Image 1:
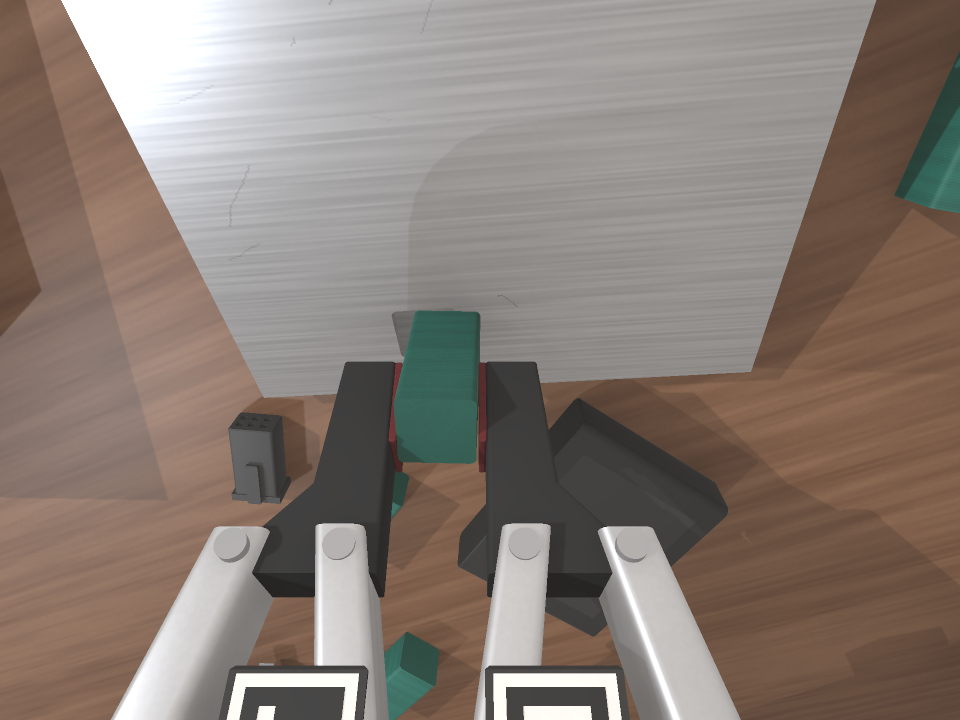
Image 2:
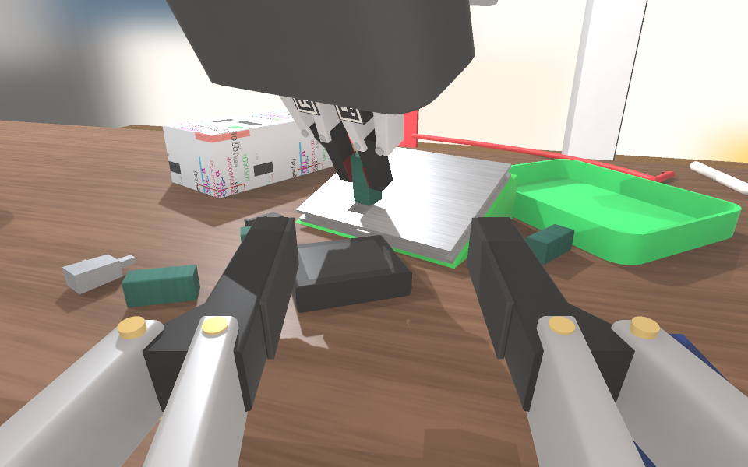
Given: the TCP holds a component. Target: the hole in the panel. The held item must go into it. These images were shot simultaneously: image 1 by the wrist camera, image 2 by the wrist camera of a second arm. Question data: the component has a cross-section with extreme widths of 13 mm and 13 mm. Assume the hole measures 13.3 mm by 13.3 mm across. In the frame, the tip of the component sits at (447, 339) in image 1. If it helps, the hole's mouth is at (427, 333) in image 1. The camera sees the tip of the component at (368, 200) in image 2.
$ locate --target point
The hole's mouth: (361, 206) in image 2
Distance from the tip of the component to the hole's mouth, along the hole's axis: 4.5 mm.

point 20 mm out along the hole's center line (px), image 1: (421, 407)
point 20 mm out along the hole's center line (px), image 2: (354, 180)
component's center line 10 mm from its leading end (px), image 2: (367, 185)
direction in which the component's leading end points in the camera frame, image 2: [0.06, 0.88, 0.47]
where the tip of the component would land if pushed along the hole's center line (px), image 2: (369, 205)
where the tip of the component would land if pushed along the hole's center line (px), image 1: (448, 324)
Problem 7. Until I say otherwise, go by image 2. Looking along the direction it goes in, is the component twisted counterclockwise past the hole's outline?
No.
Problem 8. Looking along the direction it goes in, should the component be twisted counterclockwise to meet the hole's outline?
Yes.
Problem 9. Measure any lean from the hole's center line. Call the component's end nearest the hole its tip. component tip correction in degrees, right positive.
9
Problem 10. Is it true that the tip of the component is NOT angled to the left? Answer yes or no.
no
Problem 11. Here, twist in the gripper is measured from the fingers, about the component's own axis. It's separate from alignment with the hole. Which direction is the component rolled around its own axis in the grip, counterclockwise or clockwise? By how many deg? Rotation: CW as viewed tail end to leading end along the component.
0°
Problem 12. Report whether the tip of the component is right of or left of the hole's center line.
right
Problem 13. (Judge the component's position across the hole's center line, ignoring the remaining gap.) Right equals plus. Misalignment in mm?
5.0 mm
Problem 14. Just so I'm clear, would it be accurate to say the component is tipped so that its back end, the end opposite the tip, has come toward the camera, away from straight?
No
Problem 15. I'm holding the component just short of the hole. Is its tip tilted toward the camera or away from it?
Toward the camera.
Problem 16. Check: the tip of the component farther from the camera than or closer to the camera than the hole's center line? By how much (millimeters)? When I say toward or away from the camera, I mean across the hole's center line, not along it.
closer, 1.5 mm
